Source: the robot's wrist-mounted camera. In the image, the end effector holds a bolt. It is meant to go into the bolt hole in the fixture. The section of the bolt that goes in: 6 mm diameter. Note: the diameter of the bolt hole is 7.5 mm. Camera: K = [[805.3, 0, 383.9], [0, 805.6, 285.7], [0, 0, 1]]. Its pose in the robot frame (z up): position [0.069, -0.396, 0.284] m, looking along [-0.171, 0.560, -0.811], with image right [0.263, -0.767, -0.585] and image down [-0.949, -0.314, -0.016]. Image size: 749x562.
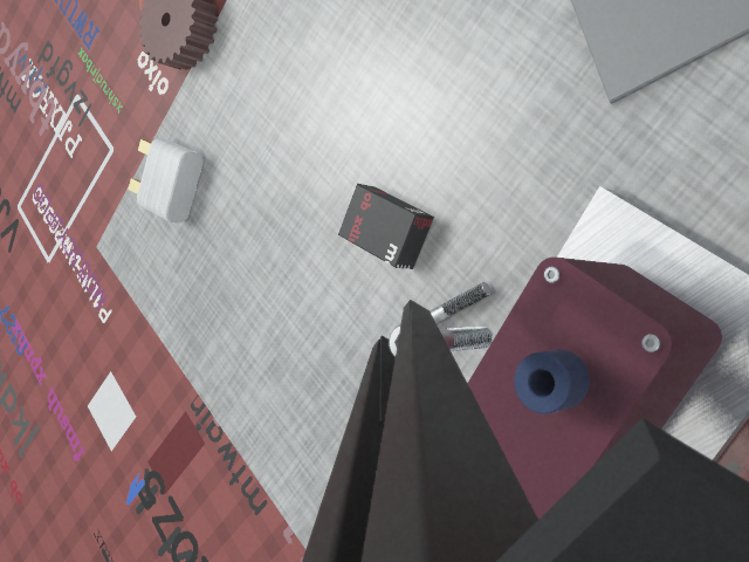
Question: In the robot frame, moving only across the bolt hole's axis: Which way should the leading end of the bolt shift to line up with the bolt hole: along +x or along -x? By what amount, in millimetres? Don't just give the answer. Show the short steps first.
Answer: Move down in the image ≈ 14.3 mm, along [-0.88, -0.47, 0.00]
Move farther from the camera ≈ -10.1 mm, along [-0.47, 0.88, 0.00]
x: 14.3 × -0.88 + -10.1 × -0.47 = -7.8 mm
Answer: 7.8 mm -x
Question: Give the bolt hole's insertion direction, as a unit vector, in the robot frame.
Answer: [0.00, 0.00, -1.00]
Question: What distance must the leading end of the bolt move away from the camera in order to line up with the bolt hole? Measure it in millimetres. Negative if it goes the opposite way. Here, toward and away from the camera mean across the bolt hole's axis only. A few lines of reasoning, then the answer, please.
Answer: Tip at [483, 337], bolt hole at [541, 383]
Gap along the axis ≈ 10.4 mm
Pushed straight in, it lands at [501, 336]
Its miss has a component of 32.8 px farther from the camera
Scale that way ≈ 3.25 px/mm
Offset = 32.8 / 3.25 = 10.1 mm
Answer: -10.1
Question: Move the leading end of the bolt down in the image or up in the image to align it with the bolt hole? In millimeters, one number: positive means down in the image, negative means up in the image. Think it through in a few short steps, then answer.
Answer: Tip at [483, 337], bolt hole at [541, 383]
Gap along the axis ≈ 10.4 mm
Pushed straight in, it lands at [501, 336]
Its miss has a component of 51.7 px up in the image
Scale that way ≈ 3.61 px/mm
Offset = 51.7 / 3.61 = 14.3 mm
Answer: 14.3
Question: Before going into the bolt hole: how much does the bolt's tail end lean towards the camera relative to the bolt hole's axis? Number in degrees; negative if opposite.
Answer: 0
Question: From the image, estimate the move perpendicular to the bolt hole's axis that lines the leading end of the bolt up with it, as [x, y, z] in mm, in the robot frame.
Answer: [-7.9, -15.6, 0.0]
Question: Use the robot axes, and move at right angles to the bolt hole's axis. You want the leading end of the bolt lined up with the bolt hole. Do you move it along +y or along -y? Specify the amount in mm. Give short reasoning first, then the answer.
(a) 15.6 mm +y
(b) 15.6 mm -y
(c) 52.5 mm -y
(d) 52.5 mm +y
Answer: Move down in the image ≈ 14.3 mm, along [-0.88, -0.47, 0.00]
Move farther from the camera ≈ -10.1 mm, along [-0.47, 0.88, 0.00]
y: 14.3 × -0.47 + -10.1 × 0.88 = -15.6 mm
Answer: b
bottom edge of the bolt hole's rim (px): [543, 396]
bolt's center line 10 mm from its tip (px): [465, 338]
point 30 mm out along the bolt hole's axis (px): [489, 393]
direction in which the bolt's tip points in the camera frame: [0.59, 0.02, 0.81]
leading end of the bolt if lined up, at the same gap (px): [524, 386]
